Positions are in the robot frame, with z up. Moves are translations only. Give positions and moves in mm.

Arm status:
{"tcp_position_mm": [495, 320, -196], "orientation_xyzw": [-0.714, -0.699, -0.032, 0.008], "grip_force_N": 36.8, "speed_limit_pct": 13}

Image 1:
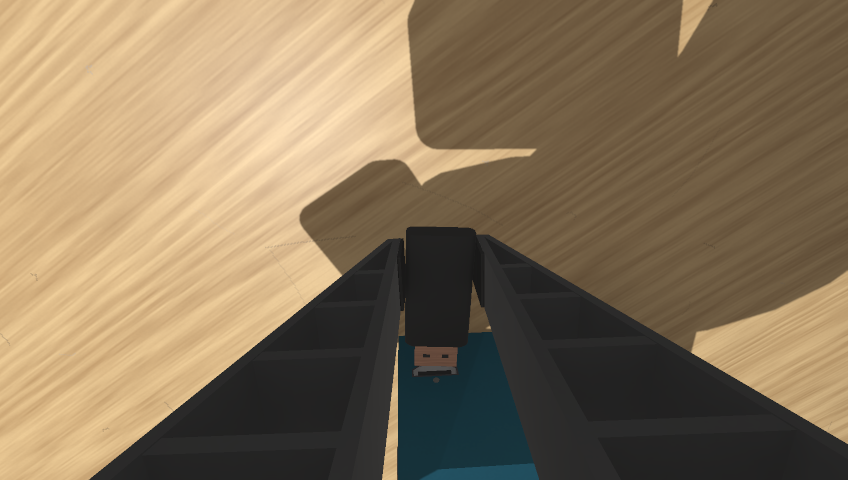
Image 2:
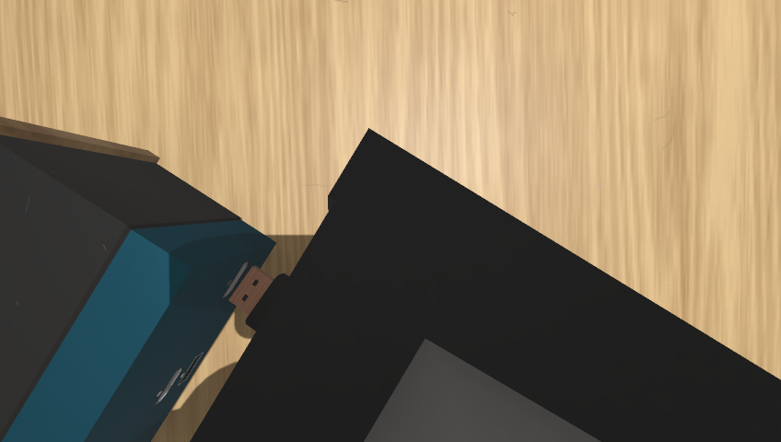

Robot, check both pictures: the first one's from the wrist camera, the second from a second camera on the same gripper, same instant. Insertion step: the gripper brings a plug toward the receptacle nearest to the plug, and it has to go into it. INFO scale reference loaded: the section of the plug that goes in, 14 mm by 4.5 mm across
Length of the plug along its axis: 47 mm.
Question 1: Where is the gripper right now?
[495, 320, -196]
